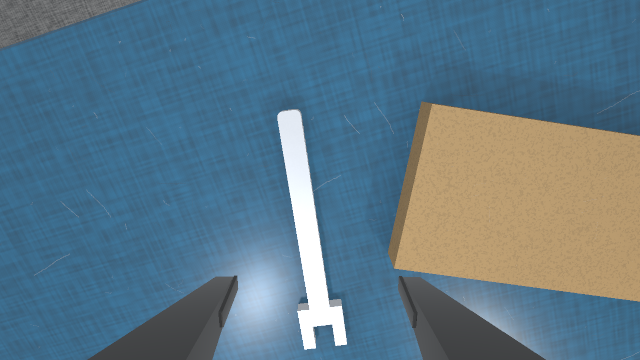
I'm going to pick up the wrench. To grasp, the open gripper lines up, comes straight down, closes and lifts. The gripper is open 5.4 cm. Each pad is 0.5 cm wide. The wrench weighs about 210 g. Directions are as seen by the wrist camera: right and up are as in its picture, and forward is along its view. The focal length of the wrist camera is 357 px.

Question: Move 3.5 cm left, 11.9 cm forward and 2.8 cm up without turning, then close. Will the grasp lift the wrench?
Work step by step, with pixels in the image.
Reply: Open fingertips: [226, 189] and [307, 190]
Their height above the table: 0.6 cm
Way in: a finger hits the wrench at [307, 194].
Answer: No

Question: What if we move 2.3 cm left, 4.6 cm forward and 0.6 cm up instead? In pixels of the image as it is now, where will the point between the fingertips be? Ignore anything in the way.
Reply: [268, 241]

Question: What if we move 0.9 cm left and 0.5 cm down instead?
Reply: [292, 297]

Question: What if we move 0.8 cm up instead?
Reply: [318, 258]

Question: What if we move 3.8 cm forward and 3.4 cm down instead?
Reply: [318, 335]

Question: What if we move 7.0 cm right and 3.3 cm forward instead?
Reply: [481, 260]
